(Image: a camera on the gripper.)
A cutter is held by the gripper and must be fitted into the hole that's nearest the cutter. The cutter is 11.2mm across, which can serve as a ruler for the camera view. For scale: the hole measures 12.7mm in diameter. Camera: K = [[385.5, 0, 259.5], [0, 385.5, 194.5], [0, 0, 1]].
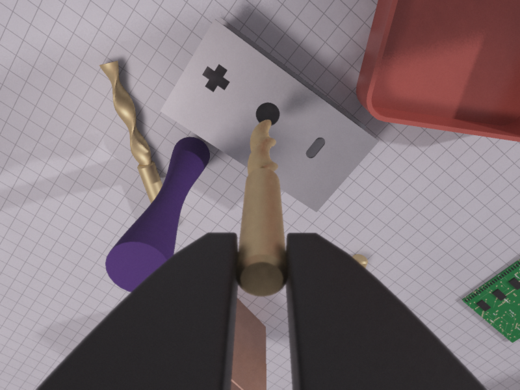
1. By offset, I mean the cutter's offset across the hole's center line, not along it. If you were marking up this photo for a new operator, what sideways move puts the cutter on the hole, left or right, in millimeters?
Right, 2 mm
